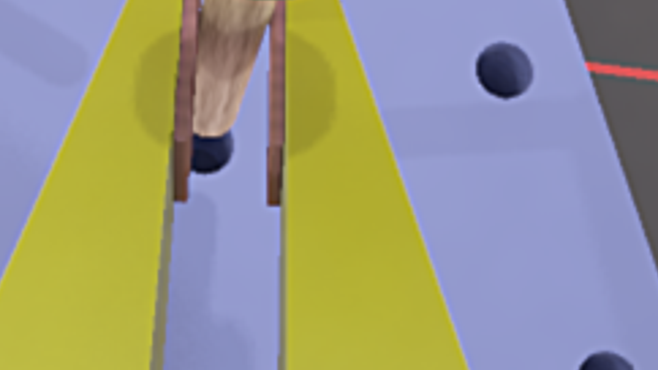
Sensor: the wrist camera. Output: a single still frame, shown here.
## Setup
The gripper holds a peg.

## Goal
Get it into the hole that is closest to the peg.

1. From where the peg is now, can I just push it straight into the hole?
Yes. It's lined up and straight, so guide it straight in.
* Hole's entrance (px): (204, 144)
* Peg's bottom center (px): (209, 109)
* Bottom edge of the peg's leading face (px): (210, 136)
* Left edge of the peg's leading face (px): (182, 108)
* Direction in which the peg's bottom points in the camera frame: [-0.05, 0.33, 0.94]
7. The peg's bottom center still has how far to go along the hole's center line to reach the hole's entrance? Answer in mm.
Can't tell exactly from nearly end-on: roughly 13 to 33 mm. A side view would settle it.
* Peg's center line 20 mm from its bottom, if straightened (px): (222, 60)
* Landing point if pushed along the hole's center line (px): (200, 144)
